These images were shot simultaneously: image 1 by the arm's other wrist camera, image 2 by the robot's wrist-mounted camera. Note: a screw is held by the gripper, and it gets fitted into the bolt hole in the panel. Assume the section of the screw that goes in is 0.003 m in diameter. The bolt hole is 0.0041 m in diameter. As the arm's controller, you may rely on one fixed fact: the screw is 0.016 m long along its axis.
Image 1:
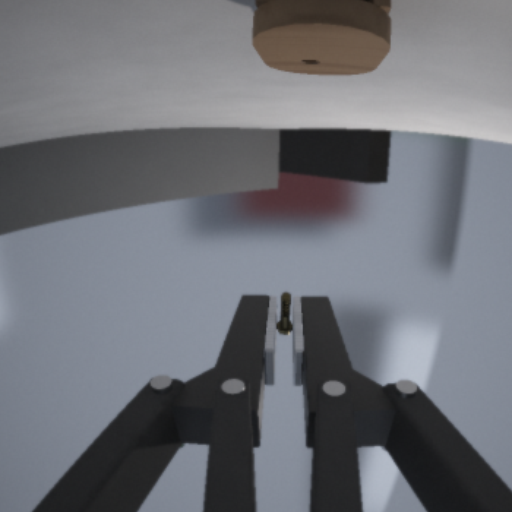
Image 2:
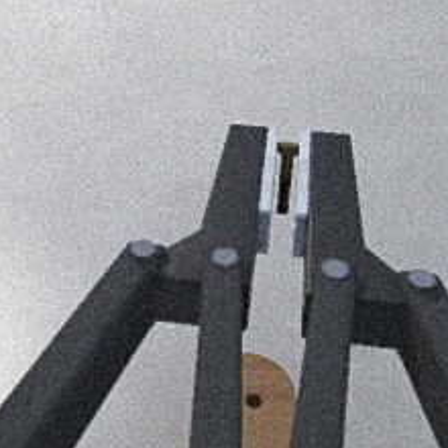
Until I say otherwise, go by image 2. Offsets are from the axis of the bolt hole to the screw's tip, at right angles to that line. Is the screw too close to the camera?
No.
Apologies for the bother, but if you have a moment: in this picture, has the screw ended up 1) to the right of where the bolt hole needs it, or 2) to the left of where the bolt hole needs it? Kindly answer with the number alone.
1
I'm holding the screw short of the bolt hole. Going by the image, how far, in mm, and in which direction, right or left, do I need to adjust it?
4.0 mm, left
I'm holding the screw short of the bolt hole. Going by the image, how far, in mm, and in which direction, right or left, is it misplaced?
4.0 mm, right
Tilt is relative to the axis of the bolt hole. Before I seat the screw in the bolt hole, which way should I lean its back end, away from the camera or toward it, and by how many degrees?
Toward the camera, by 24 degrees.
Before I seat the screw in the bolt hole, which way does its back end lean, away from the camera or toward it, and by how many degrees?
Away from the camera, by 24 degrees.
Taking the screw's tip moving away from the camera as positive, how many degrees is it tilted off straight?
-24°
